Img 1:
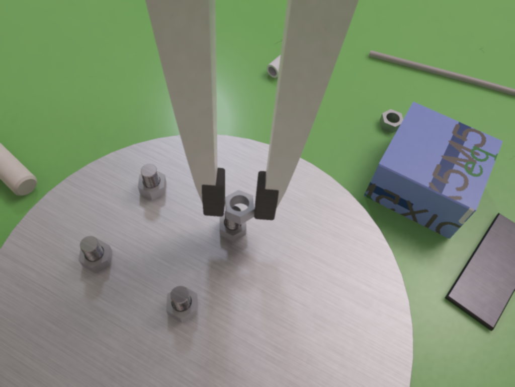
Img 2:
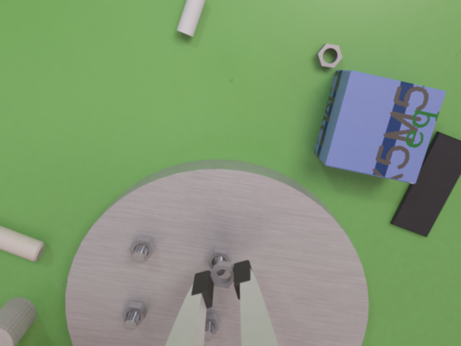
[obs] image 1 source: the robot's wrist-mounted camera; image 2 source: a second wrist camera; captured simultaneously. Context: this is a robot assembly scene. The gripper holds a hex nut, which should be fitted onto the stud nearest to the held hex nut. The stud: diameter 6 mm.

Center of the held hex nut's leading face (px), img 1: [239, 211]
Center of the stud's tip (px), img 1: [233, 212]
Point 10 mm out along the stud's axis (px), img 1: [233, 197]
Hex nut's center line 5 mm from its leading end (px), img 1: [239, 203]
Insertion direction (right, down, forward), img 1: [-0.05, 0.52, 0.85]
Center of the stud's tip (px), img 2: [218, 270]
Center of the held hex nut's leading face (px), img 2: [224, 271]
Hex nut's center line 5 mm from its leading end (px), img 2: [223, 276]
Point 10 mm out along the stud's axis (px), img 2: [218, 281]
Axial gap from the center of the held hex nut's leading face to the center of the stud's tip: 2 mm
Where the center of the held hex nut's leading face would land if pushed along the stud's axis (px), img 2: [224, 269]
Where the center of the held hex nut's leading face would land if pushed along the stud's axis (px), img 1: [239, 213]
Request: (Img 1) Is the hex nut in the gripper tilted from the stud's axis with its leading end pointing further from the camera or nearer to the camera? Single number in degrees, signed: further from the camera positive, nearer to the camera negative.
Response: -5
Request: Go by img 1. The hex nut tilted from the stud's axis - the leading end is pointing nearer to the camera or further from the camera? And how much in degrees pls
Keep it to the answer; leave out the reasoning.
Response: 5 deg nearer
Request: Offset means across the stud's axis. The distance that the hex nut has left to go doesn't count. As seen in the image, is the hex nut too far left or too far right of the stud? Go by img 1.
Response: Too far right
